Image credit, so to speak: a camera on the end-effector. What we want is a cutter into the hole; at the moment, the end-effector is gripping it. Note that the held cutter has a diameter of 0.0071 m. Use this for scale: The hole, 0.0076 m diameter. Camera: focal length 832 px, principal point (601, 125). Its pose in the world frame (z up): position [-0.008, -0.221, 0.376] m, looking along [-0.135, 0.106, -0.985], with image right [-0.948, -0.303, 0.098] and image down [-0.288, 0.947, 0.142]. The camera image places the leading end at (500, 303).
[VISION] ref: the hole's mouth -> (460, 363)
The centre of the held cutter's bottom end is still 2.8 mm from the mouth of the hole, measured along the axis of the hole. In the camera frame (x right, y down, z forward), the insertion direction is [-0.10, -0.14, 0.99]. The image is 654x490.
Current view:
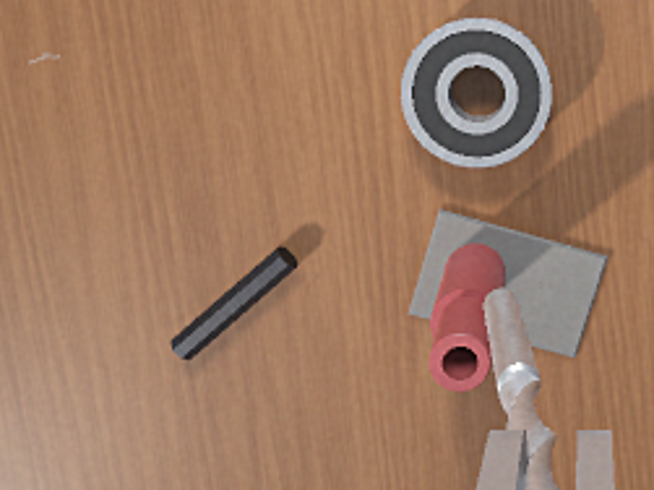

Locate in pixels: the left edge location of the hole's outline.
(442, 361)

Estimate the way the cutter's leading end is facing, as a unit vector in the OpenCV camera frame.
[-0.20, -0.14, 0.97]

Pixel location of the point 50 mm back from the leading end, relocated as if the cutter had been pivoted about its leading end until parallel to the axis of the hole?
(492, 423)

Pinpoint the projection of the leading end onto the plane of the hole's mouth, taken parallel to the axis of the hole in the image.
(500, 299)

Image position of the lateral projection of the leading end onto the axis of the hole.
(459, 369)

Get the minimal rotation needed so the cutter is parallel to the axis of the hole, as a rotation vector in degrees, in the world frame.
[-2, 6, 0]

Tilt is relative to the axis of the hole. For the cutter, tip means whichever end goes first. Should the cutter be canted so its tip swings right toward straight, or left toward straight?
Right

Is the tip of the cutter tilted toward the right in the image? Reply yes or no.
no

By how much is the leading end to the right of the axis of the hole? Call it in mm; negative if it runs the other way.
7

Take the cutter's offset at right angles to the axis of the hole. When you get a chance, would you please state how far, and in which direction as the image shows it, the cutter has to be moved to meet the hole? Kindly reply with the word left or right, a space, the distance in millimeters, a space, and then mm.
left 7 mm

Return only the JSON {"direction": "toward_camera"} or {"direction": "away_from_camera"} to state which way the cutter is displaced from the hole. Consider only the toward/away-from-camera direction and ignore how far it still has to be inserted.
{"direction": "toward_camera"}

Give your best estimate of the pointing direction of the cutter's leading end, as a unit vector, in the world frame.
[0.10, 0.03, -0.99]

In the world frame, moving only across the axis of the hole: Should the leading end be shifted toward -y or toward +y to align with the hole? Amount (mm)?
+y, 16 mm

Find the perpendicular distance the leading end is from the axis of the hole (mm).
16 mm
